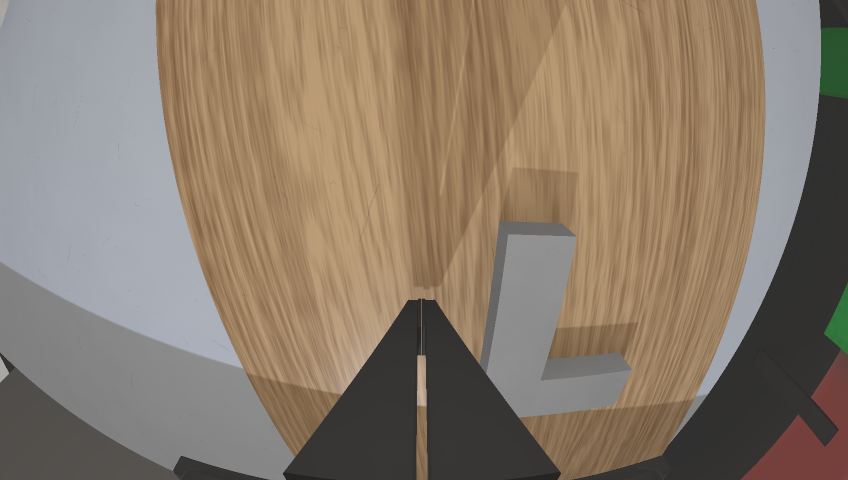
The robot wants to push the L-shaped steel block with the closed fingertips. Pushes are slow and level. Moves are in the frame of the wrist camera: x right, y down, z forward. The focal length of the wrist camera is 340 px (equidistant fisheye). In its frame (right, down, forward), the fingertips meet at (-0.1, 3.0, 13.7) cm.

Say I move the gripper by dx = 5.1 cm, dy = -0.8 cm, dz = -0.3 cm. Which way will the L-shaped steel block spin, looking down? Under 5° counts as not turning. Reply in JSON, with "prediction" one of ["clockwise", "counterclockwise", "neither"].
{"prediction": "clockwise"}

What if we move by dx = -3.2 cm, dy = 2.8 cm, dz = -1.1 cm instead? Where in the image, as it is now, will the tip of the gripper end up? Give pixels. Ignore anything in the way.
(340, 384)

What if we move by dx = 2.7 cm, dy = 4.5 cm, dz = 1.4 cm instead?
(476, 395)
